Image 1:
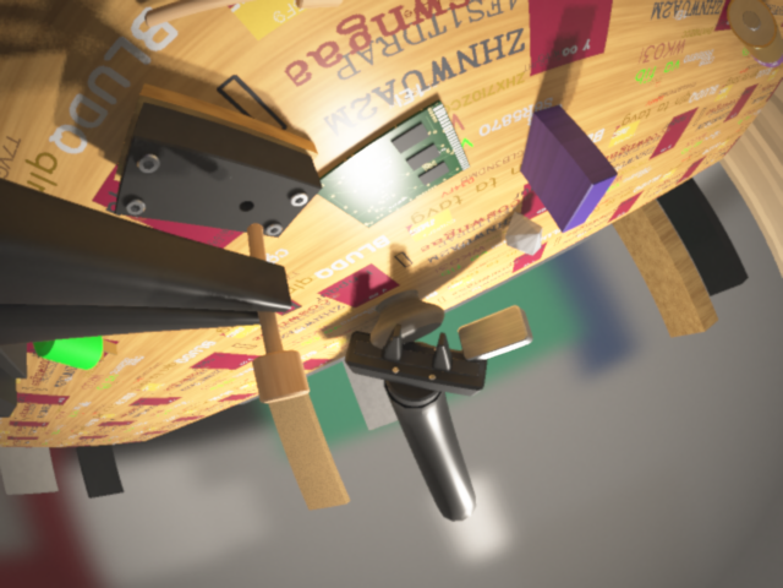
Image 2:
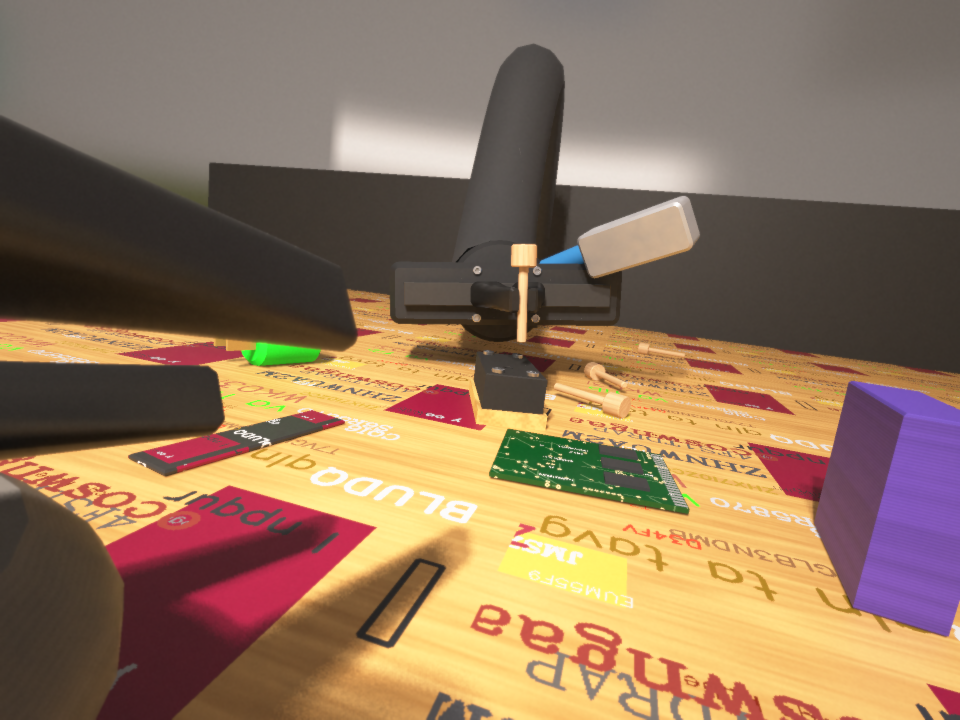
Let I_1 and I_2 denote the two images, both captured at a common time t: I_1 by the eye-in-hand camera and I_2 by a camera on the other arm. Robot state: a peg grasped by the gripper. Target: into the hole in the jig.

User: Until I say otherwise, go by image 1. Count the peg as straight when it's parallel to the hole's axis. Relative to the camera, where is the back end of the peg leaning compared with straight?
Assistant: Away from the camera
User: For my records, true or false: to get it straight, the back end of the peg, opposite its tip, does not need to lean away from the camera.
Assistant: True
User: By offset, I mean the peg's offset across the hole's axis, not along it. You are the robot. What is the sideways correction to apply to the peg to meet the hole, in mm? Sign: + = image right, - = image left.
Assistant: -1.2 mm
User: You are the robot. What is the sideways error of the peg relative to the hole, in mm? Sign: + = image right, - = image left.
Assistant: +1.2 mm
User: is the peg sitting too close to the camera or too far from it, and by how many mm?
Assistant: too close to the camera, 4.7 mm
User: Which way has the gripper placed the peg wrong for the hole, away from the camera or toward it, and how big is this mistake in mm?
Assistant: Toward the camera, 4.7 mm.
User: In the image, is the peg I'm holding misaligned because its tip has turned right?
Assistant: Yes
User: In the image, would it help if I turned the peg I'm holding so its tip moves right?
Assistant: No
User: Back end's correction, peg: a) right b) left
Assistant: a
